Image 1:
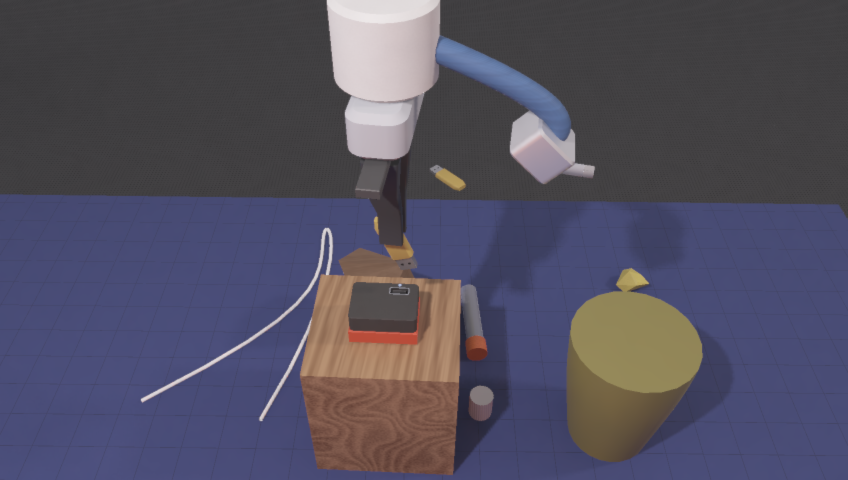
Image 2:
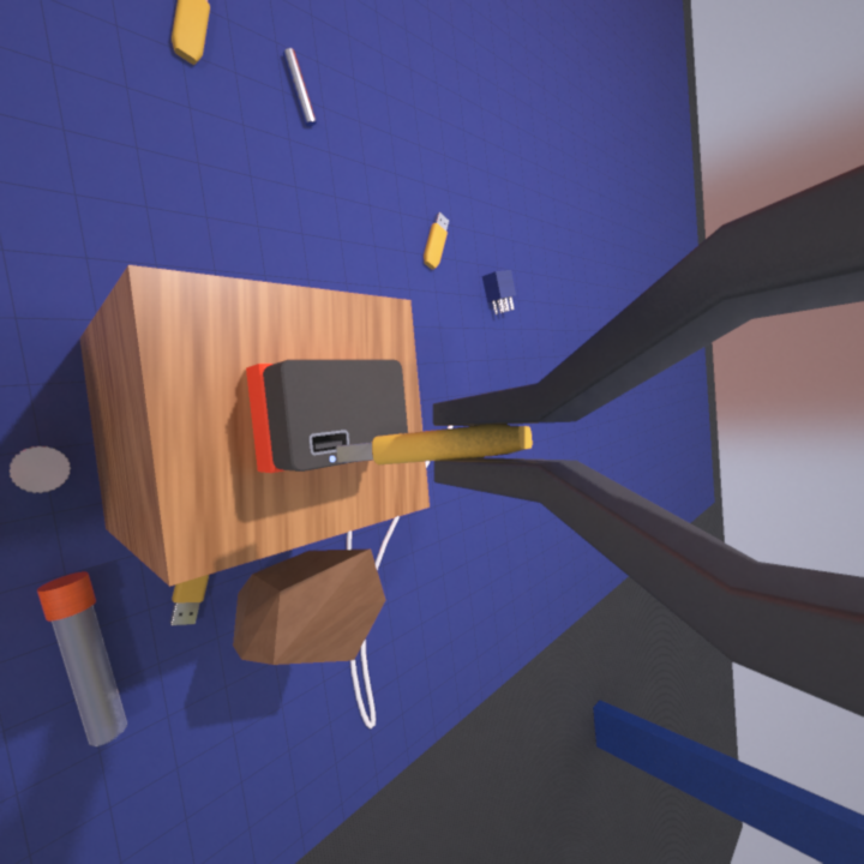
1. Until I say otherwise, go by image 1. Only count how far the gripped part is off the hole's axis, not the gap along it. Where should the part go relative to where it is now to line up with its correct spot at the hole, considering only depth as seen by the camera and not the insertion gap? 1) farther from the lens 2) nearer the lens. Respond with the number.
2
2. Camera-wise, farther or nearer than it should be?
Farther
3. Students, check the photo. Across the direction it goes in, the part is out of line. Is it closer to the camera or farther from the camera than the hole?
Farther
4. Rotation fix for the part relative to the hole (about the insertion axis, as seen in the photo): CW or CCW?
CCW
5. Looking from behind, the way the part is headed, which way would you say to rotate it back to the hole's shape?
Counterclockwise.
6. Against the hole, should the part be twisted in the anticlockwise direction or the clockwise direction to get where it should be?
anticlockwise
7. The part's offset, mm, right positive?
7 mm
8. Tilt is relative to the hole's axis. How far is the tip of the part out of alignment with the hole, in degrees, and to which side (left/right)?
21 degrees, right
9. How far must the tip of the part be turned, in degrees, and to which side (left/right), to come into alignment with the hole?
21 degrees, left
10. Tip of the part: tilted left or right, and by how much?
Right by 21°
